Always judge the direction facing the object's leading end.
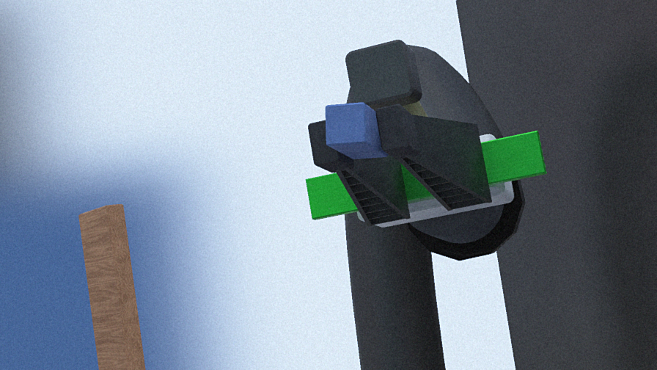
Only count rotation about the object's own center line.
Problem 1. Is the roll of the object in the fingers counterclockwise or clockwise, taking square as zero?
Clockwise
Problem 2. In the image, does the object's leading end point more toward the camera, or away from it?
Toward
